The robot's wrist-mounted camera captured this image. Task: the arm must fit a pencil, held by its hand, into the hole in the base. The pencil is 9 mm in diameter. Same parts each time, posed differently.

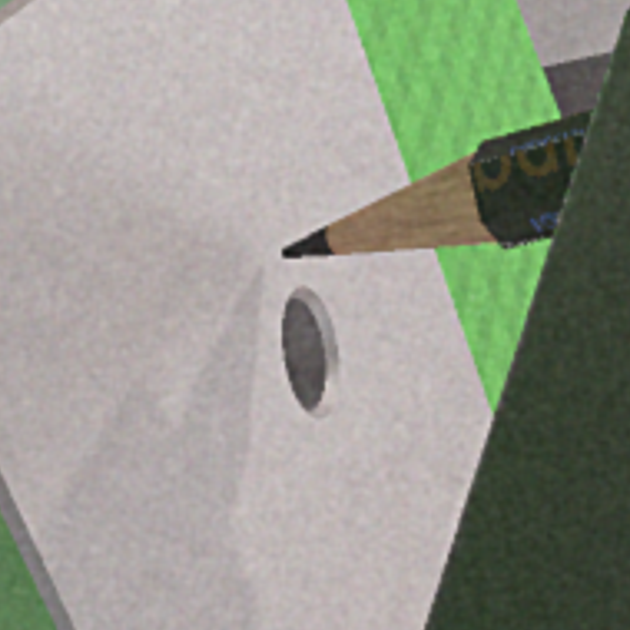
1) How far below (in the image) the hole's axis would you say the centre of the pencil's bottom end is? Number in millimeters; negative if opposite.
-9
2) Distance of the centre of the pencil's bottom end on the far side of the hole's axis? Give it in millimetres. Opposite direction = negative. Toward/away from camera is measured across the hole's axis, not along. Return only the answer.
-6
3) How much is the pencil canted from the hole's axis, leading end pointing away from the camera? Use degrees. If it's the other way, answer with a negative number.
4
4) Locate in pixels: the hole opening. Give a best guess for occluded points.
[311, 352]

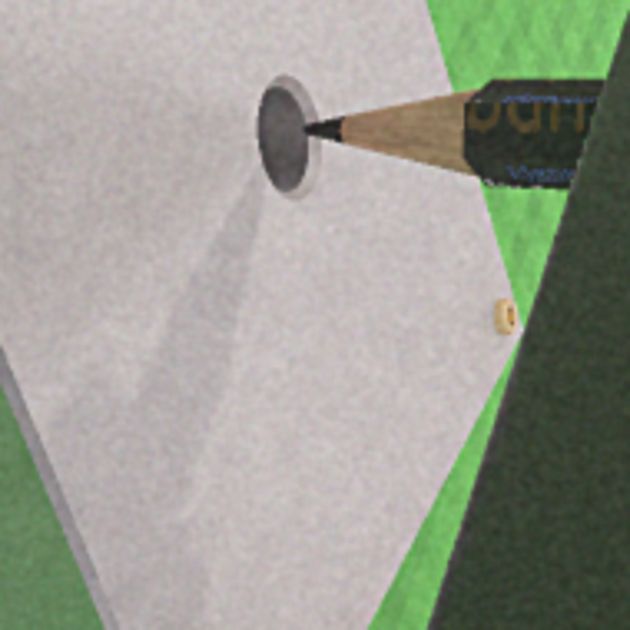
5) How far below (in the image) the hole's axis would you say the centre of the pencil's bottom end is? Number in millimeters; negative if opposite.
-1
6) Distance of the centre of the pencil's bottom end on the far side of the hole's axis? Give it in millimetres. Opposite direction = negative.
-2
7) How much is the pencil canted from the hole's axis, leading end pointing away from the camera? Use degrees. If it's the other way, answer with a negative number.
10
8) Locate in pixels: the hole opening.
[290, 137]

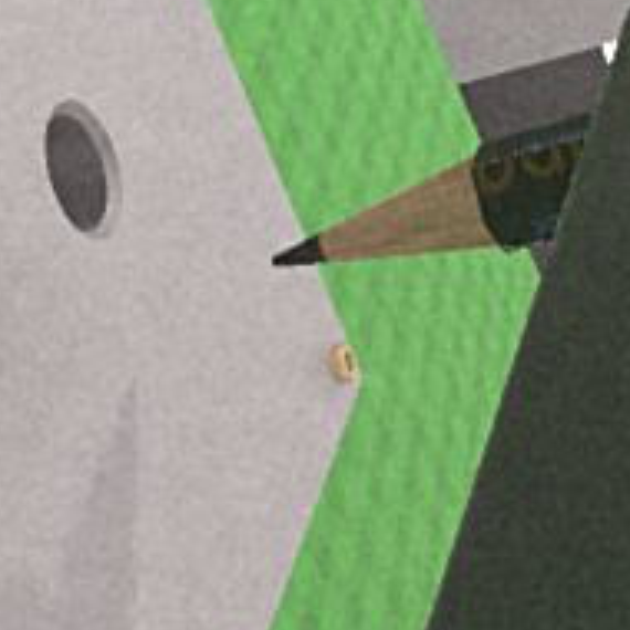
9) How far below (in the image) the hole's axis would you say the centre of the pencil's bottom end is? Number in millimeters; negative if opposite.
11
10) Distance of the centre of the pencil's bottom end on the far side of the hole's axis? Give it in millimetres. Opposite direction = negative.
5
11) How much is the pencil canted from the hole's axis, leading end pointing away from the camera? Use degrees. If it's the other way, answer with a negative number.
1
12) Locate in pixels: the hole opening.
[85, 169]

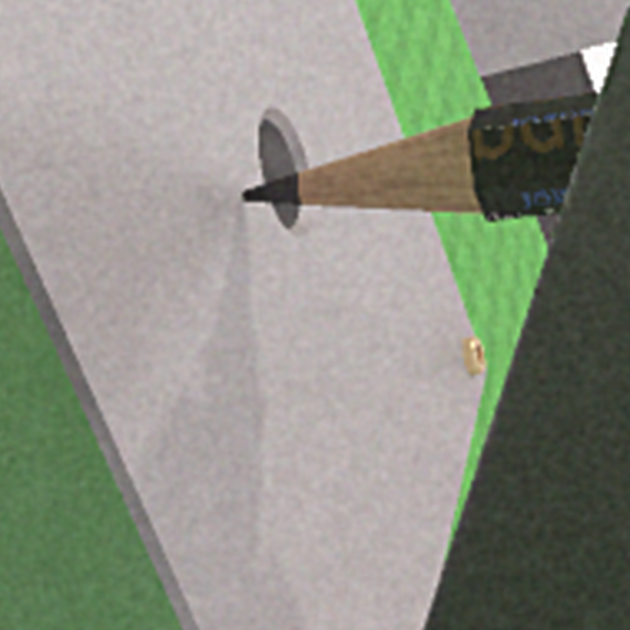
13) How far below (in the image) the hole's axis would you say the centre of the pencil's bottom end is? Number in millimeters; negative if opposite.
1
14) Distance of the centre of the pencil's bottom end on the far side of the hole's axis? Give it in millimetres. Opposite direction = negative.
-11
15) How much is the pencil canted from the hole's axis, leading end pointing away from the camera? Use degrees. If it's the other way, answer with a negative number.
-3
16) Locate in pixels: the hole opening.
[286, 172]

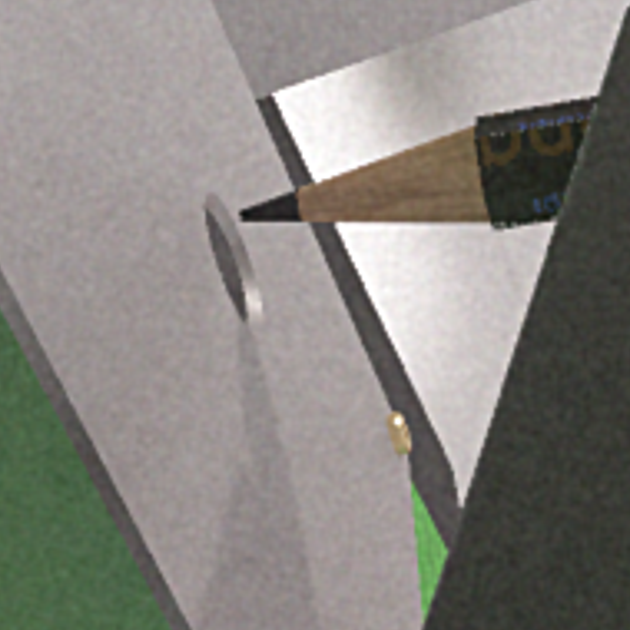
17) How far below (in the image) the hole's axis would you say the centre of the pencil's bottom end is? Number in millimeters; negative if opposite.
-3
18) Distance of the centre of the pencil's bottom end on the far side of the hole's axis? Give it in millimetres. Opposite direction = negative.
2
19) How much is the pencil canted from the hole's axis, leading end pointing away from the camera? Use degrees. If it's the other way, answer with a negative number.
3
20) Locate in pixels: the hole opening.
[234, 263]

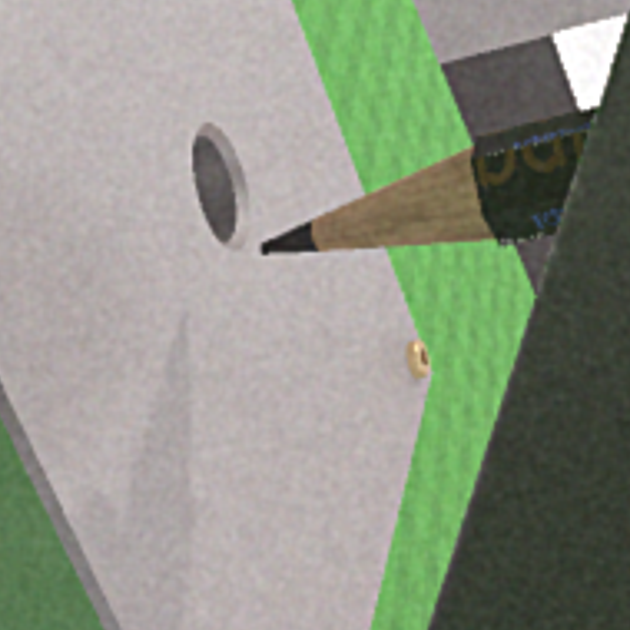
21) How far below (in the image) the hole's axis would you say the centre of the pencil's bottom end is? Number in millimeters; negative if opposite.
6
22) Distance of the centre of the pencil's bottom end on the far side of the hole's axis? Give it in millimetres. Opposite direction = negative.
-10
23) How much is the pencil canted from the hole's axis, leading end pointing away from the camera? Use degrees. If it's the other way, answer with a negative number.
0
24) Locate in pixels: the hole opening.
[222, 186]

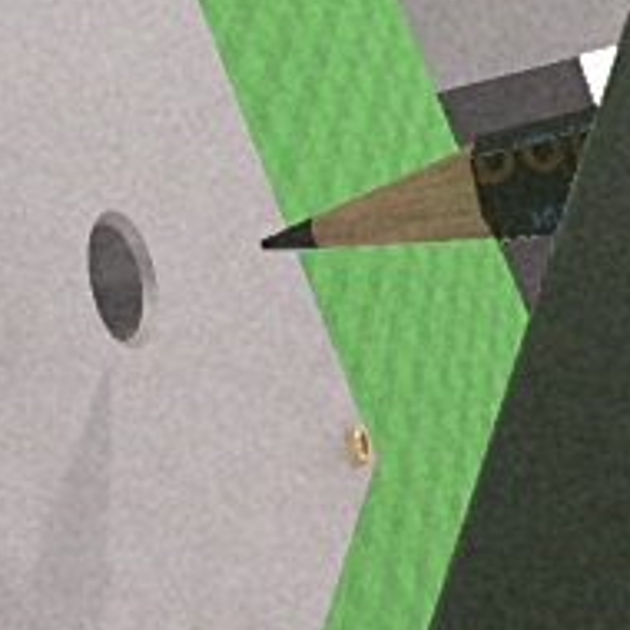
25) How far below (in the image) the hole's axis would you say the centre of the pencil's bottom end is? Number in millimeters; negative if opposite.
0
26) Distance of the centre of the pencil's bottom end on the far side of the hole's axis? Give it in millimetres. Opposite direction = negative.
0
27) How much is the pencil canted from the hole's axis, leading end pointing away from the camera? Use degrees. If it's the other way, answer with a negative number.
0
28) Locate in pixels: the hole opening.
[124, 279]

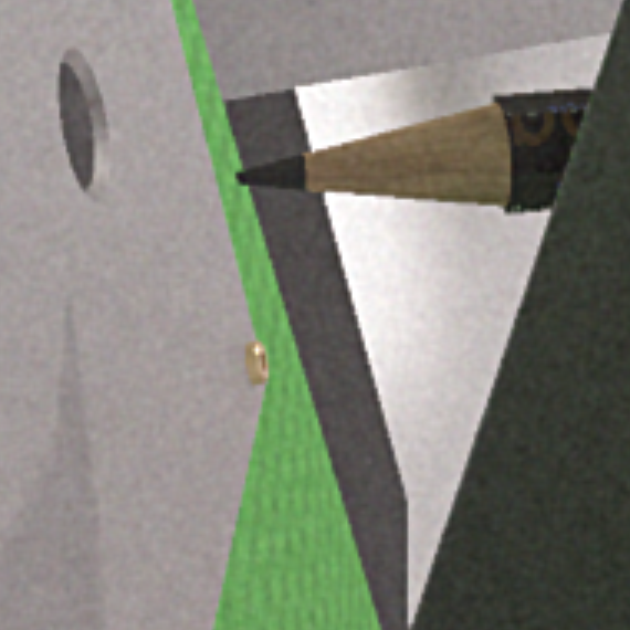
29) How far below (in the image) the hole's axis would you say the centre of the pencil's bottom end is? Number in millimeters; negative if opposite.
6
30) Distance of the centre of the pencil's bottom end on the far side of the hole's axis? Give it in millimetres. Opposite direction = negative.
-5
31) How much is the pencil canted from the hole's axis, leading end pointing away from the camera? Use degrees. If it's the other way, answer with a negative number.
-14
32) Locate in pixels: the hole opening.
[85, 124]
